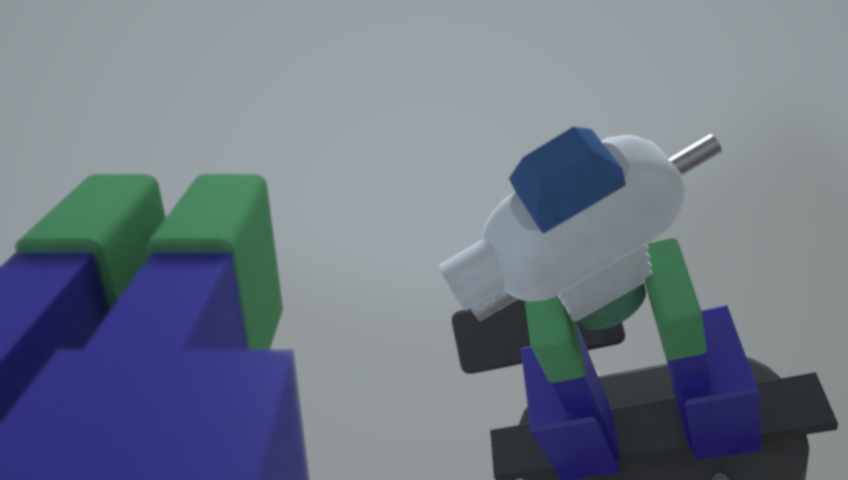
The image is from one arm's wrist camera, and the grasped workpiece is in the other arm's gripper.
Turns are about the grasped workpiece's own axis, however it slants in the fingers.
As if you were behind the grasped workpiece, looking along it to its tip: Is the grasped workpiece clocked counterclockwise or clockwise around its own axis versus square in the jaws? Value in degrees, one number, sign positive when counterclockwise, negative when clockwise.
-18.6

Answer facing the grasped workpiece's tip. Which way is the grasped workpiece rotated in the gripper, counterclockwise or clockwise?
counterclockwise

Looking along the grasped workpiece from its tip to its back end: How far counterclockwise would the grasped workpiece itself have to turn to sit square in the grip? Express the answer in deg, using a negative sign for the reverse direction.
-18.6

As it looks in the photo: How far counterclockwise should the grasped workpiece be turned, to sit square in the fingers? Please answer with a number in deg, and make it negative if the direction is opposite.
-18.6
